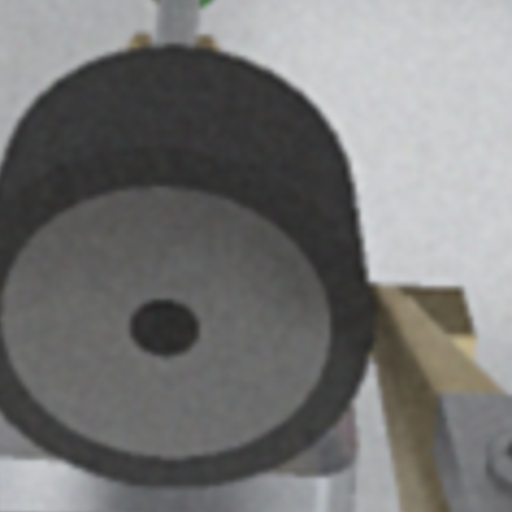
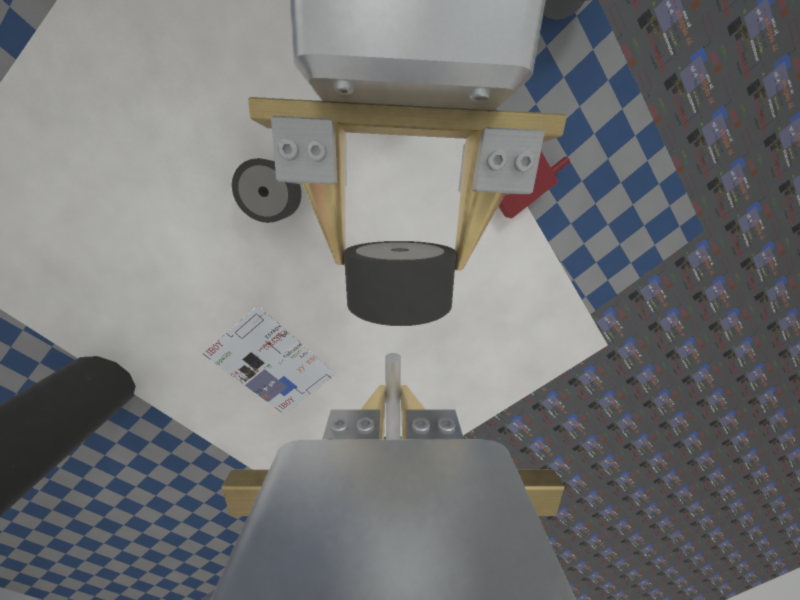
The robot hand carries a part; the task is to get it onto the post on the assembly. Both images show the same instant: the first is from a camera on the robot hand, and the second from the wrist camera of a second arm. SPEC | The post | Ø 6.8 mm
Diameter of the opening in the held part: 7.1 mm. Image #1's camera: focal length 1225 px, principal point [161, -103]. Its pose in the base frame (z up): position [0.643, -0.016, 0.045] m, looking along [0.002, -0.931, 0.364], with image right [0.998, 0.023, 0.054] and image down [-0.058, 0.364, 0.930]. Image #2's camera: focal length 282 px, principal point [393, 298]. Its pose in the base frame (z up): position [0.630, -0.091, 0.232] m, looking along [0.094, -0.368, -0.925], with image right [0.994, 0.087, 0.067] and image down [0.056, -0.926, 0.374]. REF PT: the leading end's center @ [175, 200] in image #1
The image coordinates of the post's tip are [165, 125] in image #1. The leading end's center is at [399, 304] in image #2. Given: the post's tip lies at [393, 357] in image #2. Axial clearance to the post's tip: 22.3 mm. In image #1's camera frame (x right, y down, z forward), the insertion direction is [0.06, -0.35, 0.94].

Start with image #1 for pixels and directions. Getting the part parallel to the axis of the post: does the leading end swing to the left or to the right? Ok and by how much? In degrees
0 deg
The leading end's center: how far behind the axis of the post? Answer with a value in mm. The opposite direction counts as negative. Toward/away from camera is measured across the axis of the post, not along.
-3.7
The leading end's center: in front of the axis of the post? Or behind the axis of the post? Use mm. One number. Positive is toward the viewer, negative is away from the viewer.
3.7
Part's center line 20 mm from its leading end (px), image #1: [165, 316]
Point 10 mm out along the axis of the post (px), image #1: [160, 167]
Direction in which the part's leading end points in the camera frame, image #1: [0.06, -0.35, 0.94]
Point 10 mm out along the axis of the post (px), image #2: [393, 335]
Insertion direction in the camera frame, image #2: [0.00, 0.94, 0.35]
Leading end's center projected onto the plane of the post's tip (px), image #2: [398, 352]
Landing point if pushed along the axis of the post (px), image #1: [184, 103]
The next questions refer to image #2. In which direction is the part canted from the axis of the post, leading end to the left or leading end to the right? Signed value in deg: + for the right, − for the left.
0
